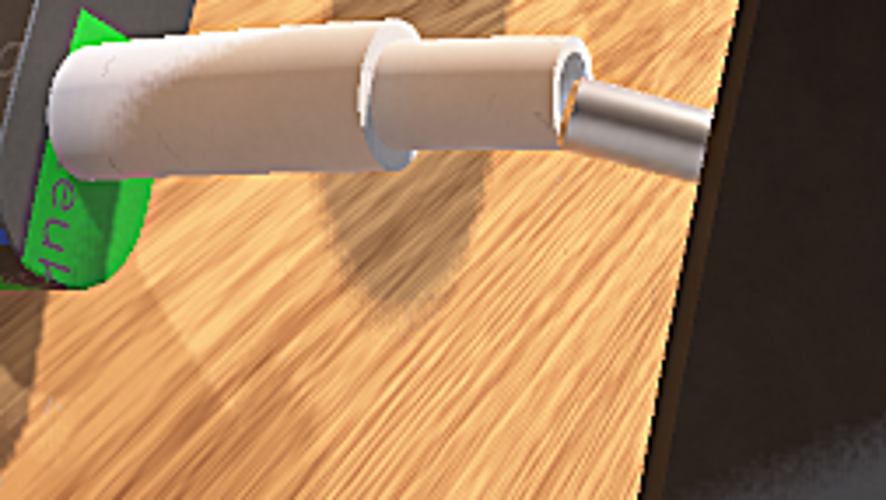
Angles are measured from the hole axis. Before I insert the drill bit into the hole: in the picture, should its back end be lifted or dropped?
Lifted

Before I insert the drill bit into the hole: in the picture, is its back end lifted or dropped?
Dropped

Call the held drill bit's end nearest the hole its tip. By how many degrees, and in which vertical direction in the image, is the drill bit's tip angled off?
14° up

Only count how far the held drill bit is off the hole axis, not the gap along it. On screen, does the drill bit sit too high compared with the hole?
No

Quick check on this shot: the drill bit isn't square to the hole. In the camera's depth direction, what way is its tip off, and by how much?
Toward the camera, 19°

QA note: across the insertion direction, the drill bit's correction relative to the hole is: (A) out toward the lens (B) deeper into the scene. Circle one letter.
B

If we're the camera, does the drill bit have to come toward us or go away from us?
away from us
